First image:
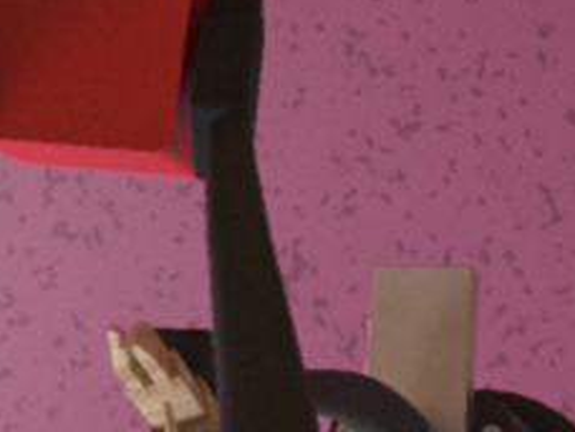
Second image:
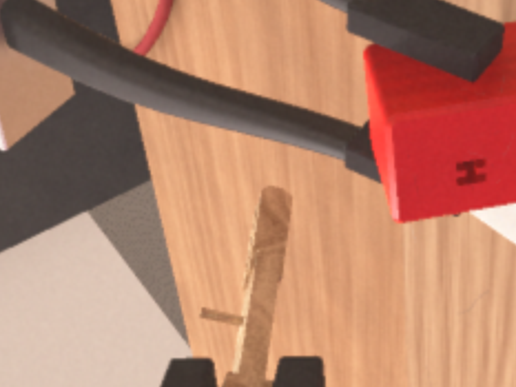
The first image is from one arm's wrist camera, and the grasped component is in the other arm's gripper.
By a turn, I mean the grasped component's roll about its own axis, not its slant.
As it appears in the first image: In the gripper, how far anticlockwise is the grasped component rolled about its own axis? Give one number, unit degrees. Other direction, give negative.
21

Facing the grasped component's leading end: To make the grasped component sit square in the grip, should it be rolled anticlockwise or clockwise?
clockwise
